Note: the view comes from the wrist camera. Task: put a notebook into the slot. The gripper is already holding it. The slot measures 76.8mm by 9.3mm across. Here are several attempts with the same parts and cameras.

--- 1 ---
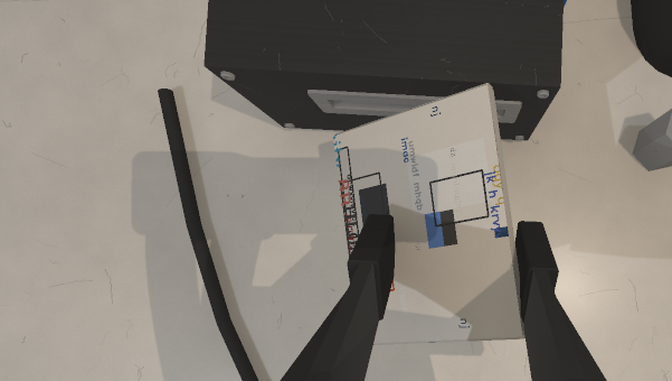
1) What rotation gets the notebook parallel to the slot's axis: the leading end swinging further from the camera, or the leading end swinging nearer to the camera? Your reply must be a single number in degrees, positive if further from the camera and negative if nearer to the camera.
-2
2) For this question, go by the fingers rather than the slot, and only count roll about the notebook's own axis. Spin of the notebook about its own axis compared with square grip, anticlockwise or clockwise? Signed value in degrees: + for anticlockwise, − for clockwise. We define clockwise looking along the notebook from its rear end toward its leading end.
27
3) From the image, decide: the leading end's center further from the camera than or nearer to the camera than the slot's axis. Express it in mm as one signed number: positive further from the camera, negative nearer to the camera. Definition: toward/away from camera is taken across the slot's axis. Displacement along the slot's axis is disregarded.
-11.7
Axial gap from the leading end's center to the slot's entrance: 6.6 mm

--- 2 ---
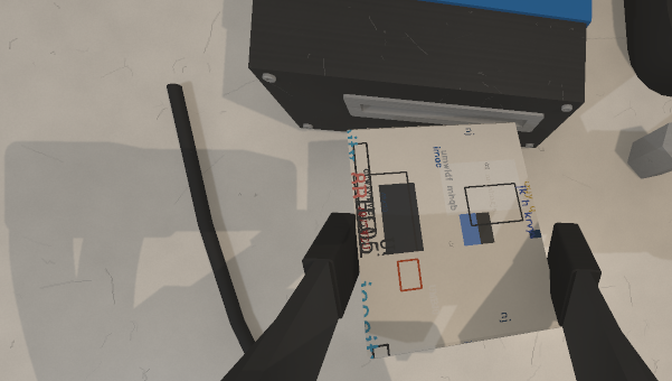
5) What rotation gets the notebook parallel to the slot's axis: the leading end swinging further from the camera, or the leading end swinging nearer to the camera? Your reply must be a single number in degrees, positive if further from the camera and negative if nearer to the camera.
-15
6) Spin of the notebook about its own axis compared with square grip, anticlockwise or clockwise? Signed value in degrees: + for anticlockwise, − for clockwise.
-7
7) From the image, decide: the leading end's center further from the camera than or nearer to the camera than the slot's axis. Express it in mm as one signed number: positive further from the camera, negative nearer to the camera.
-8.1
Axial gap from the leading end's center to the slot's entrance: 9.1 mm

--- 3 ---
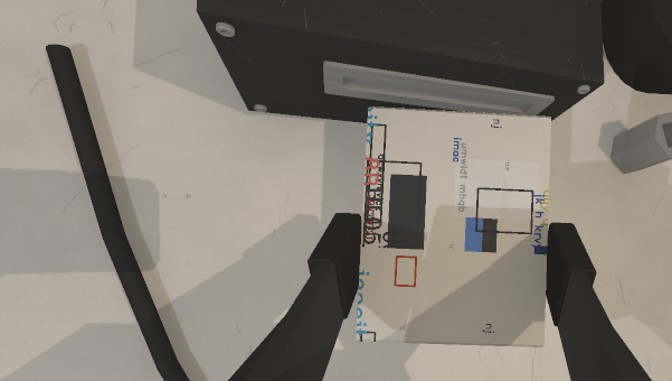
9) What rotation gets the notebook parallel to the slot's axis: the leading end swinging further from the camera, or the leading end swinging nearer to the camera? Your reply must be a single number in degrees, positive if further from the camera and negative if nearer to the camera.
2
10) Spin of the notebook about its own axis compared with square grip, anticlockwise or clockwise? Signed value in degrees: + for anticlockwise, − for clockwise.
0
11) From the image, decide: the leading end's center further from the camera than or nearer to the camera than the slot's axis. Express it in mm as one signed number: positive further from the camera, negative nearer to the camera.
5.4
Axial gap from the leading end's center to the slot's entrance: 4.6 mm

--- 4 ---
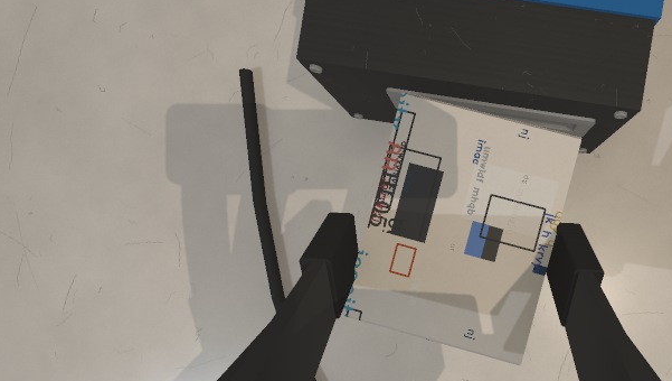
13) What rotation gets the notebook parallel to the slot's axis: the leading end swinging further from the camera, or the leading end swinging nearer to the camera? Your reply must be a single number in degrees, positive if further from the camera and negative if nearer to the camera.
0
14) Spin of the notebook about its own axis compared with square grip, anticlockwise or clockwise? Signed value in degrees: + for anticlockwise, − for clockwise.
4
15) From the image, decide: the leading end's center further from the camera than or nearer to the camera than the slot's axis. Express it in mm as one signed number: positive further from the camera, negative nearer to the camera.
-15.6
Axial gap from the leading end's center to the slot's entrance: 5.8 mm

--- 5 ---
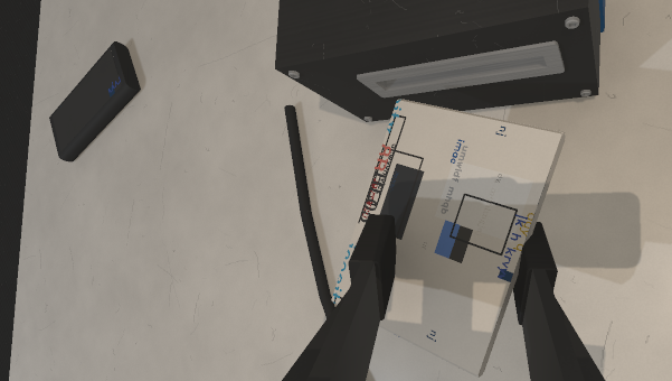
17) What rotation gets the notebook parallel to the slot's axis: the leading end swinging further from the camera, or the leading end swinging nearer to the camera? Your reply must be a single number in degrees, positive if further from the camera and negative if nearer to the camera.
6
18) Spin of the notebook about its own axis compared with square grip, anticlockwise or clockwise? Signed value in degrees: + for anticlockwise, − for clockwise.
26
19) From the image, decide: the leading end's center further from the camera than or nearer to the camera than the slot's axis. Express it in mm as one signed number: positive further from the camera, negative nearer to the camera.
-12.0
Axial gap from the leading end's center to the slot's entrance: 22.0 mm

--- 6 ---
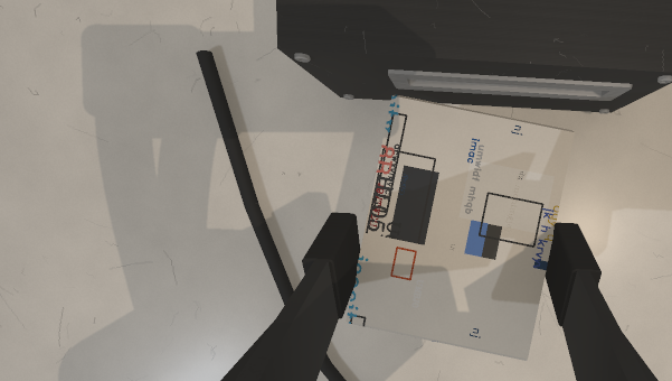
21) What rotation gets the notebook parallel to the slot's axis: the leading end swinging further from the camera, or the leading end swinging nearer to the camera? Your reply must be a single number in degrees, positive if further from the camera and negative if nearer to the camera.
-8
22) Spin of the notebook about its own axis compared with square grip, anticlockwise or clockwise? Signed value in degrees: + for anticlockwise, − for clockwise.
3
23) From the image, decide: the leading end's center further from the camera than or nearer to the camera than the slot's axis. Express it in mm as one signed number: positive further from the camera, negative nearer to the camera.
4.6
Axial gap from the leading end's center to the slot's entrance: 9.1 mm

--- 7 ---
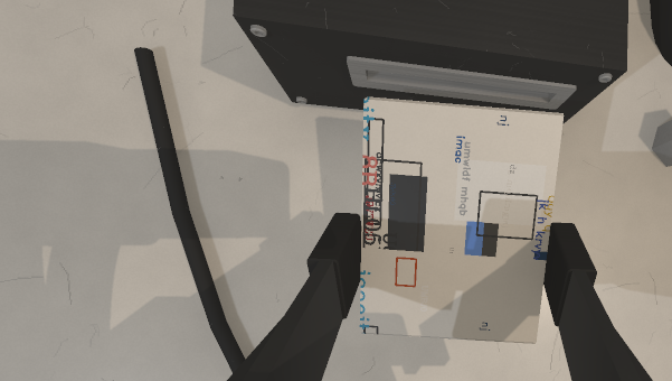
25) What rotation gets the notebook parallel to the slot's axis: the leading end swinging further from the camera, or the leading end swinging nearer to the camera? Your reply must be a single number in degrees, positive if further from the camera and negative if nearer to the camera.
15
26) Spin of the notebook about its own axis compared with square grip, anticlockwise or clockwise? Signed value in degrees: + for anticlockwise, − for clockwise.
0
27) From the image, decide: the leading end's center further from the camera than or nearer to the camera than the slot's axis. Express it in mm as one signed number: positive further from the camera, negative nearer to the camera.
-11.6
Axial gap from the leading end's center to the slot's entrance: 12.4 mm

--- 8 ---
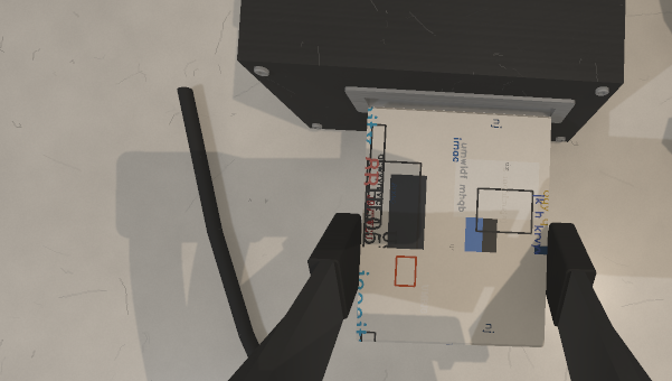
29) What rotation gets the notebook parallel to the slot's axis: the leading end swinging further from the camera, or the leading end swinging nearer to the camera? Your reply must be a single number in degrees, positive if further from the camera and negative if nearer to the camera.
0
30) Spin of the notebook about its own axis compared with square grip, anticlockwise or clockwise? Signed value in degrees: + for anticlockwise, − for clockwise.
0
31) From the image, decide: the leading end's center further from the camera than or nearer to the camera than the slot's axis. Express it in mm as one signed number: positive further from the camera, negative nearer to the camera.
0.0
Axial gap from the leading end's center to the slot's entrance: 2.4 mm
